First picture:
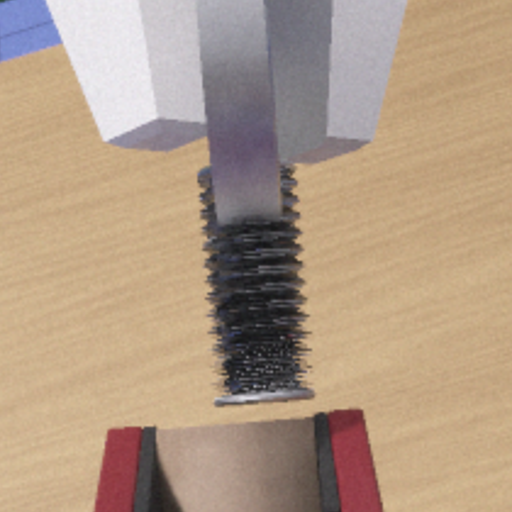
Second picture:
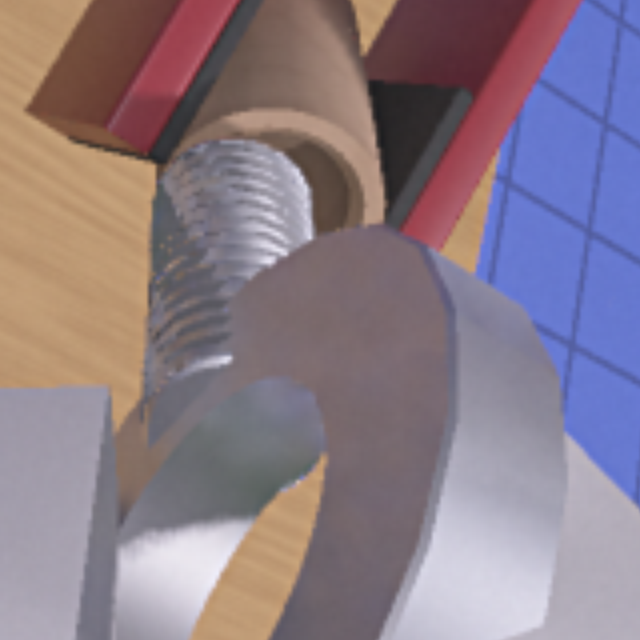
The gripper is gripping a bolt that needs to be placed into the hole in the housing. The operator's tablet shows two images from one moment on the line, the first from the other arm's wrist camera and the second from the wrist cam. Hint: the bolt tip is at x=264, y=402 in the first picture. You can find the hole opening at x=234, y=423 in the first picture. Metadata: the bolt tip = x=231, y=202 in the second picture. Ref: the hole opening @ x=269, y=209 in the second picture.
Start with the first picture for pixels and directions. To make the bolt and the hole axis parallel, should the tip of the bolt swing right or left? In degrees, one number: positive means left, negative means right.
0
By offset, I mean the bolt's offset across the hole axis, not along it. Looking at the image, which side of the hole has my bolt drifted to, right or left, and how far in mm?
Right, 2.9 mm
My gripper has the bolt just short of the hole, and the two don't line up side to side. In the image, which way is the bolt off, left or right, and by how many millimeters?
Right, 2.9 mm
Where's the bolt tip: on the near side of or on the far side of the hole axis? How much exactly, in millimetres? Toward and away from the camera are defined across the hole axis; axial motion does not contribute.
0.1 mm to the far side
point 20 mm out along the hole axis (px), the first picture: x=219, y=209
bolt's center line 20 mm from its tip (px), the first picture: x=248, y=191
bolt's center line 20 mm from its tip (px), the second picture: x=235, y=406
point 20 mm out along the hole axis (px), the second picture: x=280, y=409
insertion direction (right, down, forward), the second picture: [-0.01, -0.49, 0.87]
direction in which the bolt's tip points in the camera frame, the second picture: [-0.01, -0.49, 0.87]
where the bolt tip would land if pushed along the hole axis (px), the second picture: x=231, y=188
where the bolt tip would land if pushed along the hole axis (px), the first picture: x=266, y=420
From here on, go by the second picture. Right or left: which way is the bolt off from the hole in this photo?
It's off to the left.
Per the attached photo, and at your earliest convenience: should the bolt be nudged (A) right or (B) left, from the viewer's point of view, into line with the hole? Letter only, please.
A
